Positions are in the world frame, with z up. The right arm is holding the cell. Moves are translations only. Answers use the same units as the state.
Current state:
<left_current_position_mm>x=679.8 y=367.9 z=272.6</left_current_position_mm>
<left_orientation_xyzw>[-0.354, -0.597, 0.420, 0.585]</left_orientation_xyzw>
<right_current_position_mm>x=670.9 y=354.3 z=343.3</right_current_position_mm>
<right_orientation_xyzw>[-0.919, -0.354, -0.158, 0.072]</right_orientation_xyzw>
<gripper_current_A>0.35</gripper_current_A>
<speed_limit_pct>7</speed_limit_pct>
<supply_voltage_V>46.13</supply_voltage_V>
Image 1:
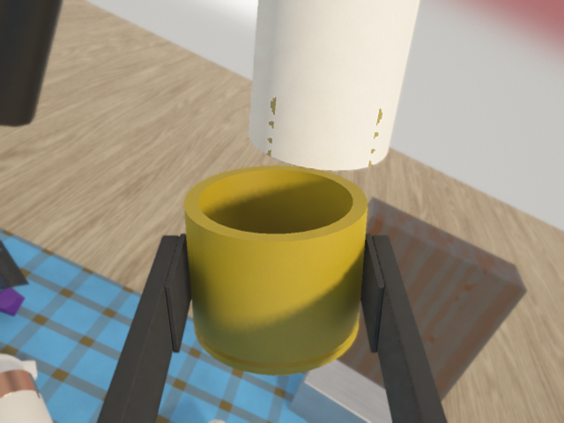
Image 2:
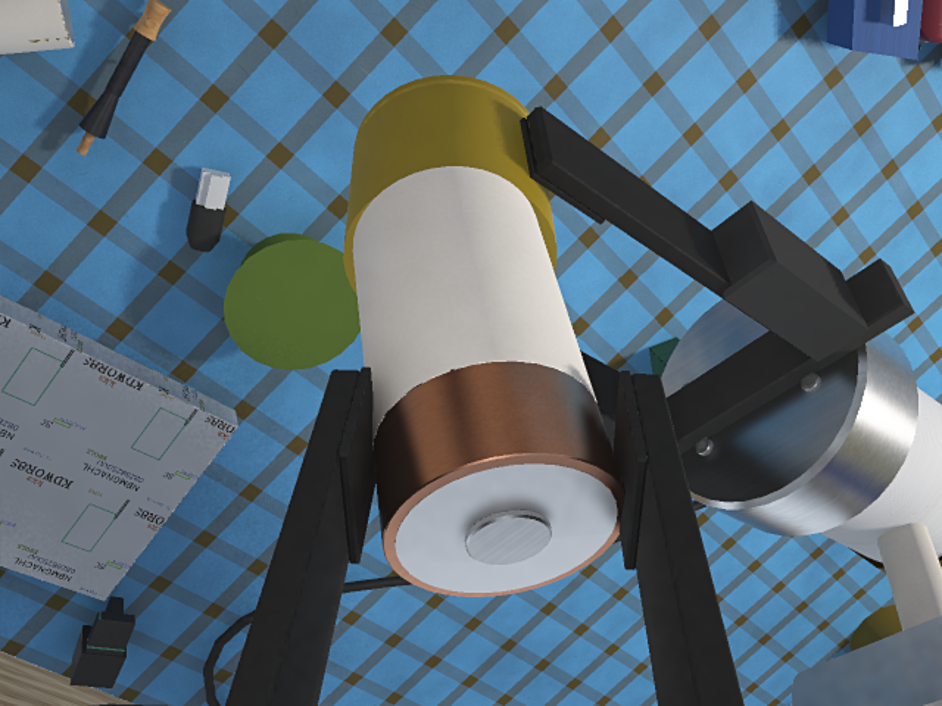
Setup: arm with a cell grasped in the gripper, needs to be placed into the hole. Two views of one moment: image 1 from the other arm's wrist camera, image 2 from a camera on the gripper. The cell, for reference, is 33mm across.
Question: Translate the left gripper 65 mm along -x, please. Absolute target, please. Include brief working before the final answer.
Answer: Now at x=679.8 y=367.9 z=272.6
Move by x=-65.0 y=0.0 z=0.0
x: 679.8 - 65.0 = 614.8
y: 367.9 + 0.0 = 367.9
z: 272.6 + 0.0 = 272.6
So: x=614.8 y=367.9 z=272.6
